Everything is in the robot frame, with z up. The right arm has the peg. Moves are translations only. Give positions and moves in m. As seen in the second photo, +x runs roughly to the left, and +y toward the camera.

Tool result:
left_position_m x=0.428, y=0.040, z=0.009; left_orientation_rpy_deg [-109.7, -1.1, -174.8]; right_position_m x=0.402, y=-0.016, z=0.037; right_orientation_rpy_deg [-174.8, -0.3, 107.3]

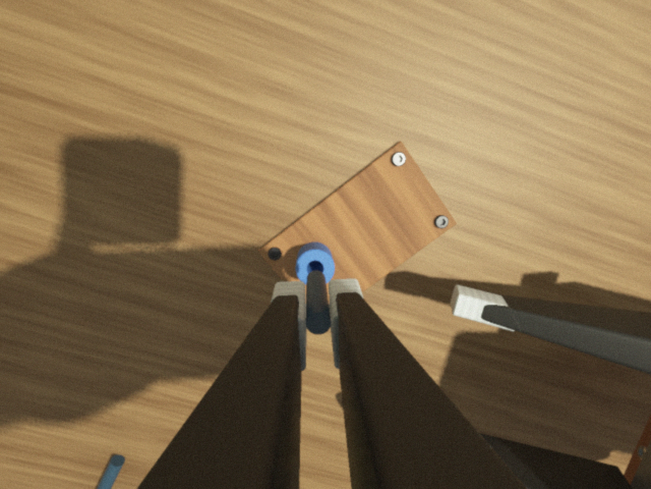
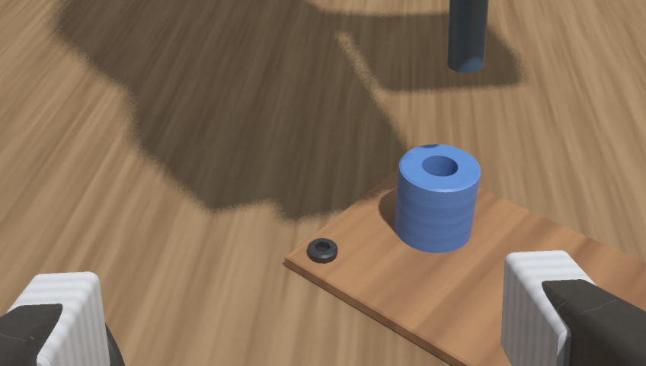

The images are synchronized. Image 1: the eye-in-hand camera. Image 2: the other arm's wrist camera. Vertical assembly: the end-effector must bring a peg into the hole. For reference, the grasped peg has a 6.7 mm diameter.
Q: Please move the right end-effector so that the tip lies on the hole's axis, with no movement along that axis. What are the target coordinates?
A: x=0.405, y=-0.015, z=0.037
